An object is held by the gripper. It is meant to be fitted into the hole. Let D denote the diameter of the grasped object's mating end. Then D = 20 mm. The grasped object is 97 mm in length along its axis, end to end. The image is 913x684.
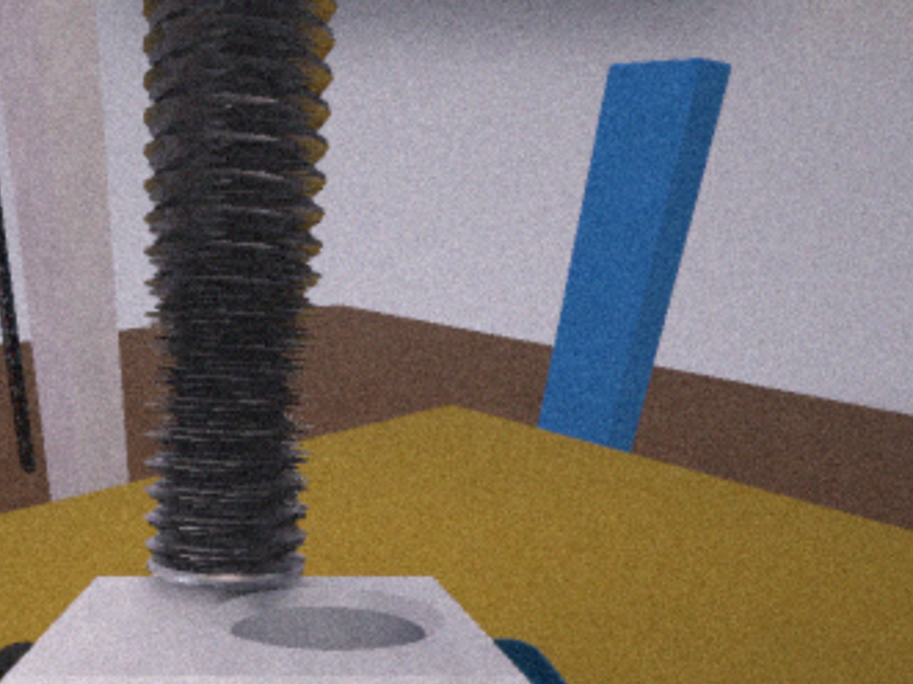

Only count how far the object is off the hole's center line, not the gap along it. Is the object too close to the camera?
No.
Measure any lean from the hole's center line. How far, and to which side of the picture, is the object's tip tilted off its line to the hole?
2° to the left
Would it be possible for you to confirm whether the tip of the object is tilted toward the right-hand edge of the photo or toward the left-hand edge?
It is tilted toward the left-hand edge.
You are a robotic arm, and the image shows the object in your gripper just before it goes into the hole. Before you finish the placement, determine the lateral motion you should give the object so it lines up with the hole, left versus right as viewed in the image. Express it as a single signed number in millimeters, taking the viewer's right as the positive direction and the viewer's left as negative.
+11.5 mm
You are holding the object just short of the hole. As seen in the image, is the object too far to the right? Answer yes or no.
No
